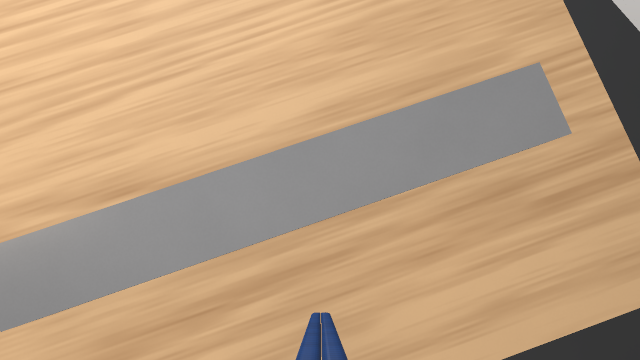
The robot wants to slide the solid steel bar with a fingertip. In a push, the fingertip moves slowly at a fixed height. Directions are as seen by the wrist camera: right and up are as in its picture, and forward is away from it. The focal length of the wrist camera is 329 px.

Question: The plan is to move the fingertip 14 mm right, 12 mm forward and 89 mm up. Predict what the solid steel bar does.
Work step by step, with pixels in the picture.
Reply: The push goes from [320, 318] to [353, 94].
In the picture, it goes mostly up.
The center of mass is at [287, 192].
The push's line passes right of the center of mass.
Pushing up, right of the center of mass, turns it counterclockwise.
Answer: It slides, and turns counterclockwise by about 25° (seen from above).
